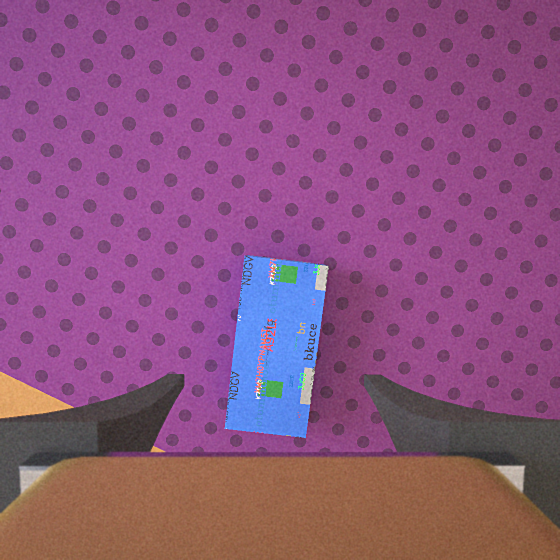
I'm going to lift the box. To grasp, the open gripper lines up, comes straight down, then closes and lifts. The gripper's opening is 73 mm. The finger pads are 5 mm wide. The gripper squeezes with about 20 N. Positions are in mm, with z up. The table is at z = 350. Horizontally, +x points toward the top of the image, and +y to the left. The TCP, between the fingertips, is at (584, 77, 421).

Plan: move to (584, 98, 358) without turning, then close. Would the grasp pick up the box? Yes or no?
No

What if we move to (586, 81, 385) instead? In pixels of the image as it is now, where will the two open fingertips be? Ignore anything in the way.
(192, 350) and (338, 351)

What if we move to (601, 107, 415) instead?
(114, 333) and (289, 334)

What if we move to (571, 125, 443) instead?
(32, 438) and (241, 438)

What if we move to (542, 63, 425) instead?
(217, 484) and (397, 484)
